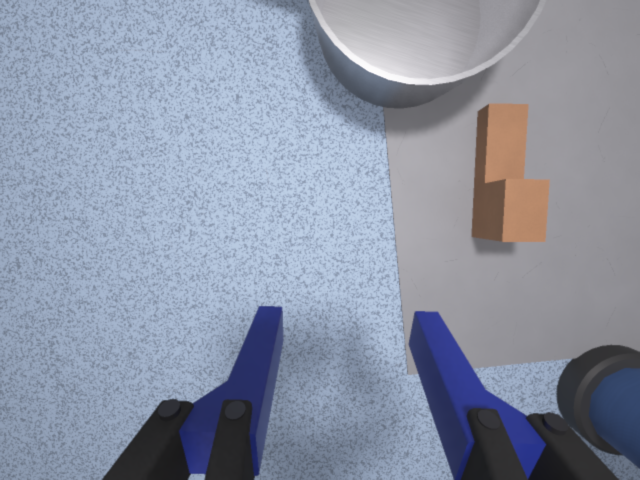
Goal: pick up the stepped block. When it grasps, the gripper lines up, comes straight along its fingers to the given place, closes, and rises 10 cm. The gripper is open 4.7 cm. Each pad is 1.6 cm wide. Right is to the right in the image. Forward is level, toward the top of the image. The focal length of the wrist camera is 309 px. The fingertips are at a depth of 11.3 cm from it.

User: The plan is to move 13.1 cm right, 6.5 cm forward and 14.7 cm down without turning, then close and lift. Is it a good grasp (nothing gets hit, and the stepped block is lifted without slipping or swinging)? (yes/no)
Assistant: yes

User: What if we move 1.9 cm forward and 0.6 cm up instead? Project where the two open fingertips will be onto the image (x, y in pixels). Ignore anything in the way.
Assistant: (280, 277) and (417, 282)

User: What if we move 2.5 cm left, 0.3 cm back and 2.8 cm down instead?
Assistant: (236, 308) and (338, 312)

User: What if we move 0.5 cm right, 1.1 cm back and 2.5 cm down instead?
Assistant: (302, 328) and (406, 332)

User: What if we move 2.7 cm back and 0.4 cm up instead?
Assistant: (282, 402) and (412, 406)
